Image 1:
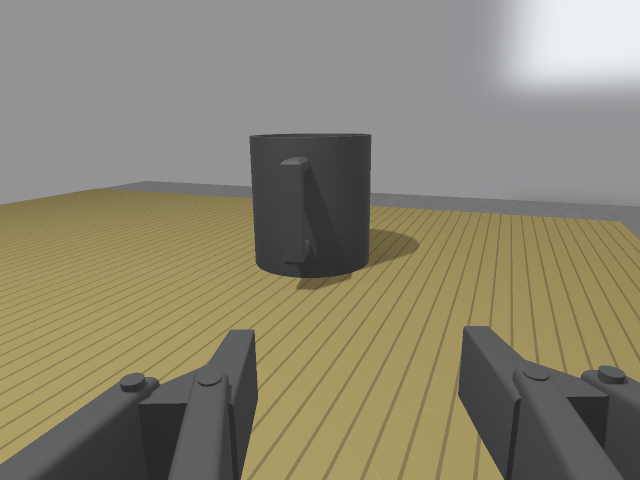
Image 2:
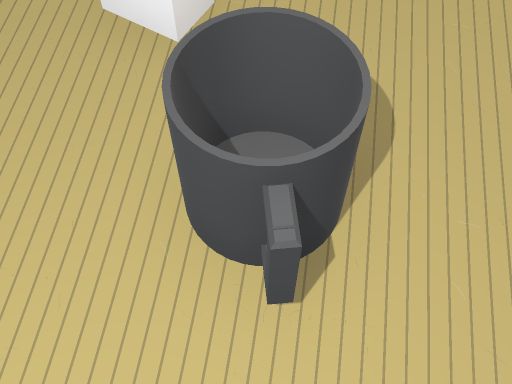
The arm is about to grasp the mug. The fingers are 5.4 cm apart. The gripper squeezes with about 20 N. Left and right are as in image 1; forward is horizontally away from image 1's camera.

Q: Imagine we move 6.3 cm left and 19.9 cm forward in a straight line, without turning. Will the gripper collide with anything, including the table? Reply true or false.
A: true
